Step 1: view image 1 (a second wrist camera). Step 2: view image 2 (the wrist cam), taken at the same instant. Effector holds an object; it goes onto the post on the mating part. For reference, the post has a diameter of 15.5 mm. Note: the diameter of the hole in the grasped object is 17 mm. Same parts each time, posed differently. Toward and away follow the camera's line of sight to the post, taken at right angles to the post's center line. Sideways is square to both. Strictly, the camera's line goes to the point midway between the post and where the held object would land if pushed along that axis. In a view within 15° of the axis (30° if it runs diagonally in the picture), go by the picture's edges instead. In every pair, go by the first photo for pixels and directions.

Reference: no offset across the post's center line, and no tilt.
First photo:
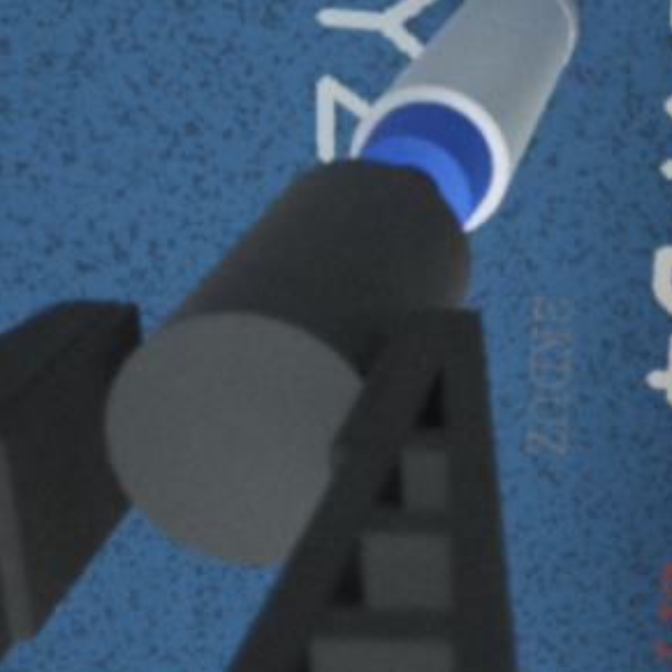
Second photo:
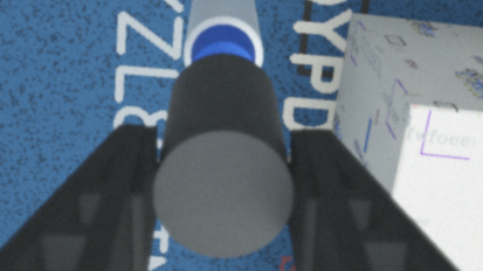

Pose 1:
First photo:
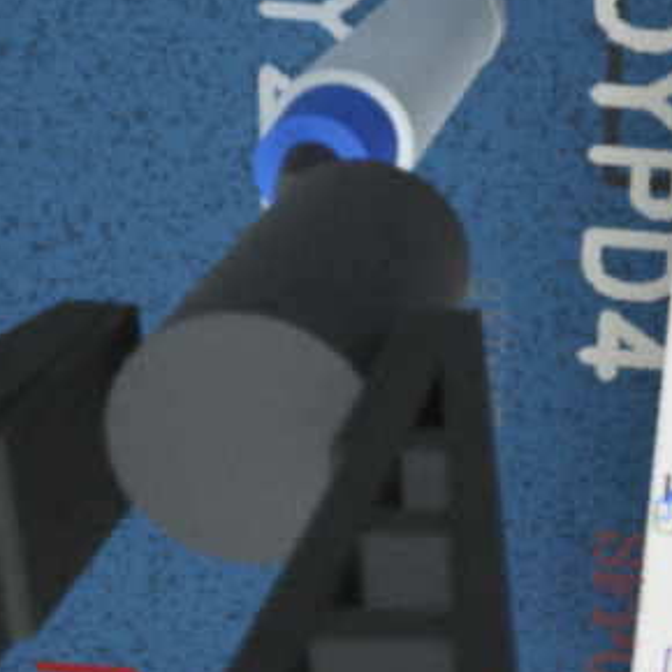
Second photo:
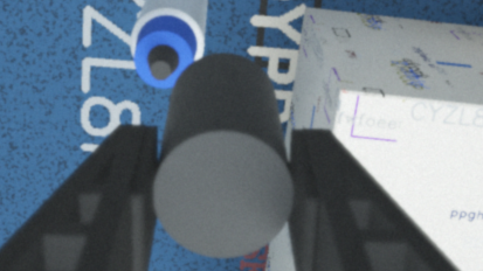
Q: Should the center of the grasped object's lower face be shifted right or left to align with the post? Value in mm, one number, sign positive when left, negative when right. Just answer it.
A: 14.1
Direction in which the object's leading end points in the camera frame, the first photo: [0.00, -0.37, 0.93]

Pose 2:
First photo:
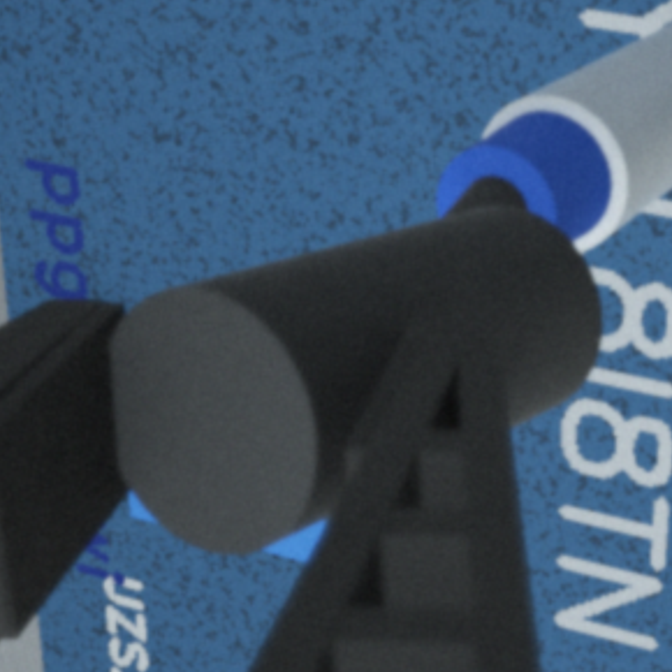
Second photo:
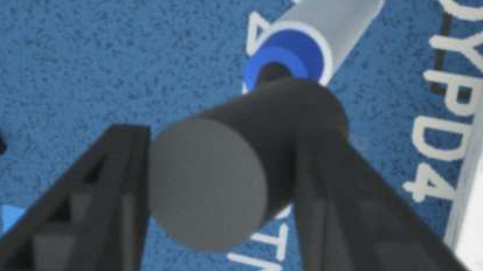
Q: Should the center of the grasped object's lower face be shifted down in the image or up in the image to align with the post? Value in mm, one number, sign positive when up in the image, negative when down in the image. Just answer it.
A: 9.2
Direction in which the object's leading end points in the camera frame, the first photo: [0.42, -0.21, 0.88]

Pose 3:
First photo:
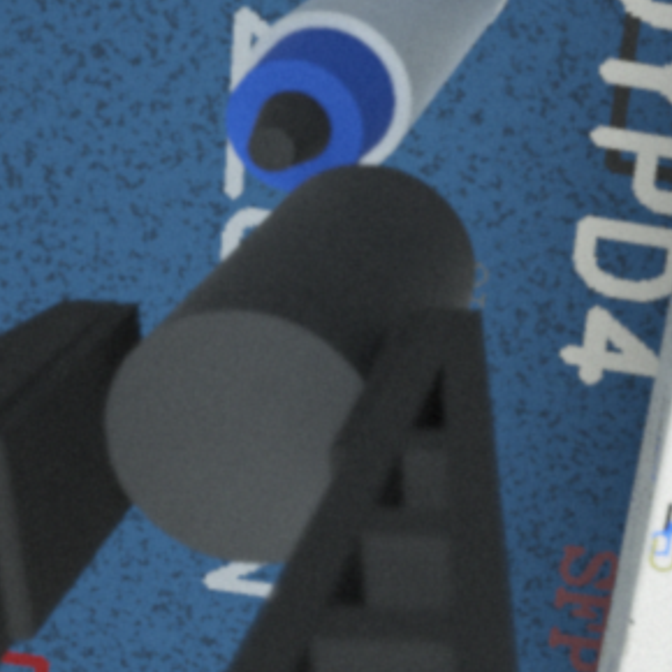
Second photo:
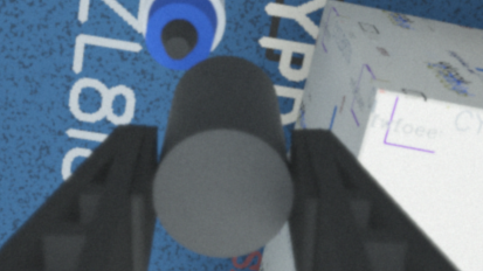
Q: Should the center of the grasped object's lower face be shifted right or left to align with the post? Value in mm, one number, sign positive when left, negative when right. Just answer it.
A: 9.3
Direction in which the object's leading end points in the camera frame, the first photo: [0.01, -0.35, 0.94]

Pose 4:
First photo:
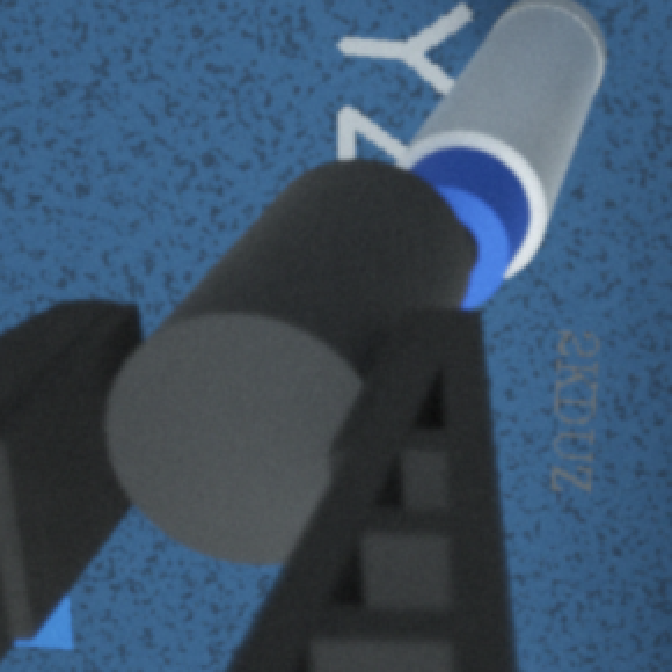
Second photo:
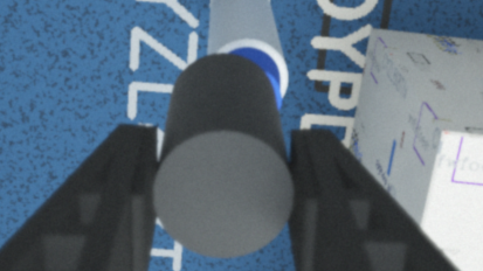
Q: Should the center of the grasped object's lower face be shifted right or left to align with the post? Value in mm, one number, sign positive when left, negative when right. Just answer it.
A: -6.1
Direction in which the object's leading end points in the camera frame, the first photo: [0.00, -0.37, 0.93]
